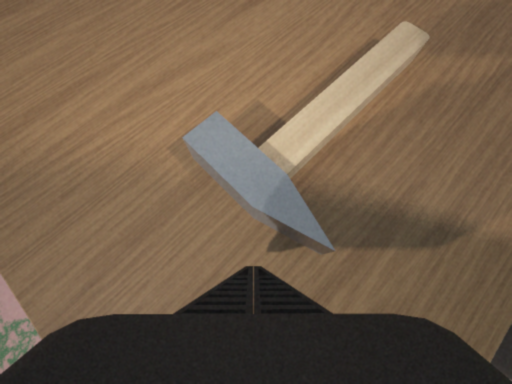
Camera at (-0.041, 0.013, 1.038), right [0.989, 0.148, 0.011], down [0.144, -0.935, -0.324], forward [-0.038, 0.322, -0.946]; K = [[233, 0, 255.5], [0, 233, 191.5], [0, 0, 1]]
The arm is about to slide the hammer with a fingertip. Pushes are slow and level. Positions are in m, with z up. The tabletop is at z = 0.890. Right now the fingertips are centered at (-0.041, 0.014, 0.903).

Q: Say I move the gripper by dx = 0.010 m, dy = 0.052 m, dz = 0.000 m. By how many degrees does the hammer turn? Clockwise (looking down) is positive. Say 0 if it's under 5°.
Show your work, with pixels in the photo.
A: The push goes from (253, 269) to (282, 184).
In the photo, it goes mostly up.
The center of mass is at (259, 169).
The push's line passes right of the center of mass.
Pushing up, right of the center of mass, turns it counterclockwise.
Answer: -22

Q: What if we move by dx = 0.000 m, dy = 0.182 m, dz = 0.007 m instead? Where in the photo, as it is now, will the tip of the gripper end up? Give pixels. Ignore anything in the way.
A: (289, 23)

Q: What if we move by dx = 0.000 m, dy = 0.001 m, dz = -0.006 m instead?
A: (253, 268)
